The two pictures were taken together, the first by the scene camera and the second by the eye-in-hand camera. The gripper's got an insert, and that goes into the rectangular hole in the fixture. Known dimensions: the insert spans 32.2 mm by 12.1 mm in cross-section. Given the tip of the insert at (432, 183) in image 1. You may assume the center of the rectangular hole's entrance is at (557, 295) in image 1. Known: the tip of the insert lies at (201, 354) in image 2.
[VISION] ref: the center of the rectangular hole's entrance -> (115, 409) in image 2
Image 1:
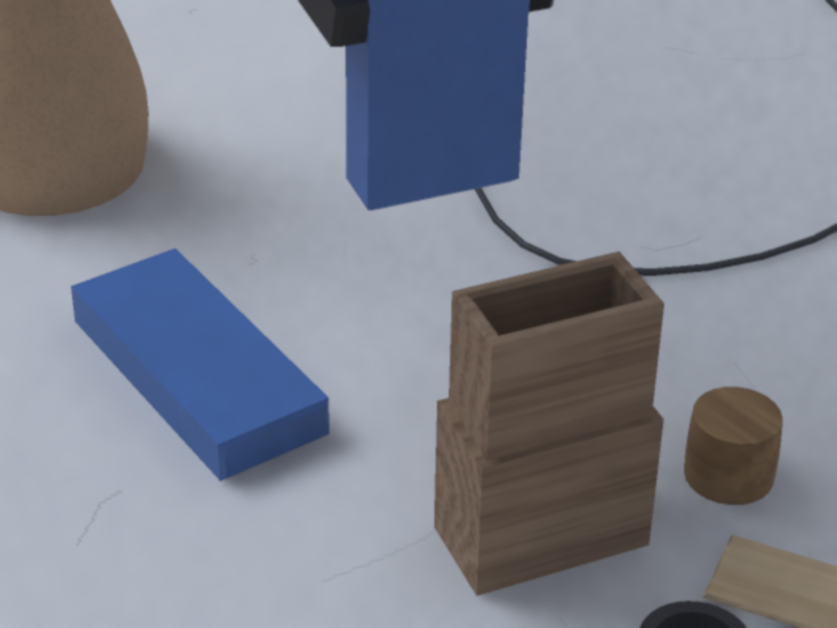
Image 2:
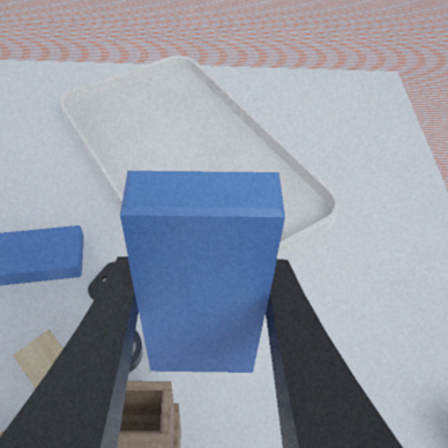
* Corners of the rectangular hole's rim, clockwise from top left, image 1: (471, 294), (613, 260), (644, 296), (499, 332)
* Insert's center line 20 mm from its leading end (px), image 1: (434, 96)
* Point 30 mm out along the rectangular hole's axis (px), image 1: (566, 180)
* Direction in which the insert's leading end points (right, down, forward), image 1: [-0.02, 0.80, 0.60]
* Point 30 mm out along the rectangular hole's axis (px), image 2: (104, 379)
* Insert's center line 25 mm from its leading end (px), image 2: (202, 318)
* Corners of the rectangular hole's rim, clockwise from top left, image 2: (73, 389), (162, 389), (160, 430), (65, 430)
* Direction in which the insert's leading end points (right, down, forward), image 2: [0.00, 0.70, 0.72]
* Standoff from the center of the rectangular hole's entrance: 39.7 mm
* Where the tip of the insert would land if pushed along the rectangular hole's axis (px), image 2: (201, 397)
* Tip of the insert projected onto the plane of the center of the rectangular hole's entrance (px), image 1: (429, 341)
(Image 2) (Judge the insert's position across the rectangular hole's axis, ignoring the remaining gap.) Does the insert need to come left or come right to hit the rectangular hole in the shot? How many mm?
Left, 32.5 mm
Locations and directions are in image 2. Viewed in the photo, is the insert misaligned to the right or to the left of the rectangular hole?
Right
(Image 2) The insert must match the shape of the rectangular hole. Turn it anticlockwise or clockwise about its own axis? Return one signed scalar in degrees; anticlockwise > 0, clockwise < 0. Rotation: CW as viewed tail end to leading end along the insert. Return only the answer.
+0.8
